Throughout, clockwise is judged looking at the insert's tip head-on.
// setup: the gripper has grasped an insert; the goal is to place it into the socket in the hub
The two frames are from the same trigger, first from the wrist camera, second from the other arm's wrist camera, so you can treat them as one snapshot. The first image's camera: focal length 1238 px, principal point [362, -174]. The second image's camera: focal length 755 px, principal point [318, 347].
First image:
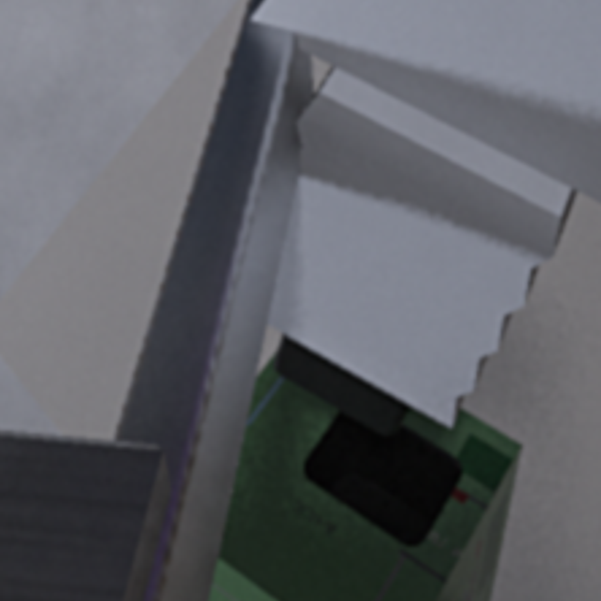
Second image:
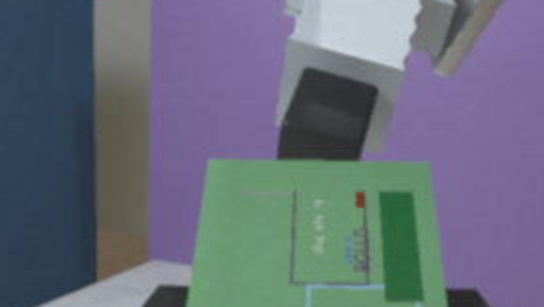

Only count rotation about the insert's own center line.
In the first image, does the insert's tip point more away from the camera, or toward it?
Away
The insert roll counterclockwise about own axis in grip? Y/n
Yes
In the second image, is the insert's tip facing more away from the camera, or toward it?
Toward
